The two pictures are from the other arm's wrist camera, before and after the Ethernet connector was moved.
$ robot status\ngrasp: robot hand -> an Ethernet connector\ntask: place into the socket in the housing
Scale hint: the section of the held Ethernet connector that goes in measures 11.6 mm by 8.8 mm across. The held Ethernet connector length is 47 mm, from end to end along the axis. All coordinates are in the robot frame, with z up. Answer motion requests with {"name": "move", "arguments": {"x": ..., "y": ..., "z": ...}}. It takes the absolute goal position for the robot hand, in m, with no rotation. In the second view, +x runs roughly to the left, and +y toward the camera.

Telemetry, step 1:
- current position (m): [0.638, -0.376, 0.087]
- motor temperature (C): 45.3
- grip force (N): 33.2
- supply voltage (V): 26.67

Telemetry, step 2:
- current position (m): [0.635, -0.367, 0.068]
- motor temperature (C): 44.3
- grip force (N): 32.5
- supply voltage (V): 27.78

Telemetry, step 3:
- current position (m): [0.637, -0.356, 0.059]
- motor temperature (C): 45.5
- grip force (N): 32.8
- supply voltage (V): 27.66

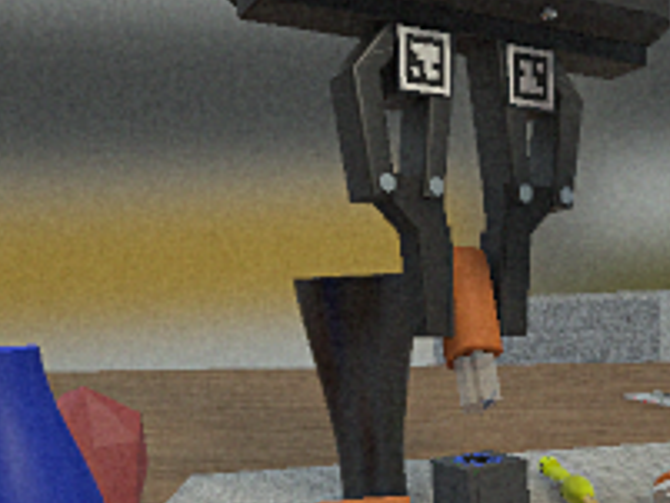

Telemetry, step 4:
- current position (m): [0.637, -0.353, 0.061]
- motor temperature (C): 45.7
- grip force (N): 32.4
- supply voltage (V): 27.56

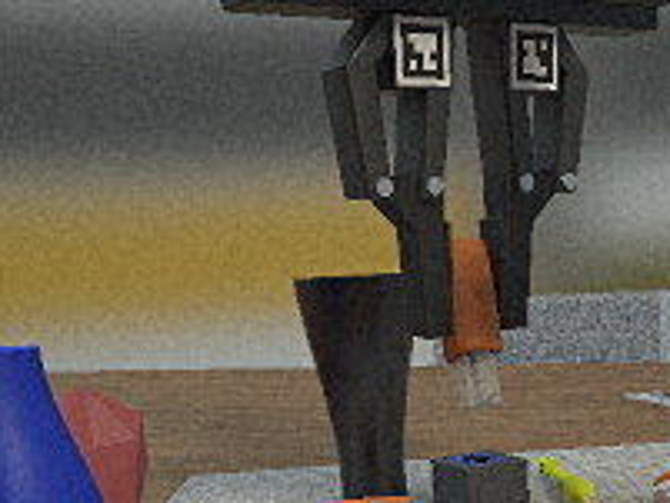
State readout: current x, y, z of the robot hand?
[0.637, -0.353, 0.061]

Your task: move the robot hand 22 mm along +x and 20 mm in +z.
{"name": "move", "arguments": {"x": 0.659, "y": -0.353, "z": 0.081}}

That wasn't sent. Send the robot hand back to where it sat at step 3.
{"name": "move", "arguments": {"x": 0.637, "y": -0.356, "z": 0.059}}
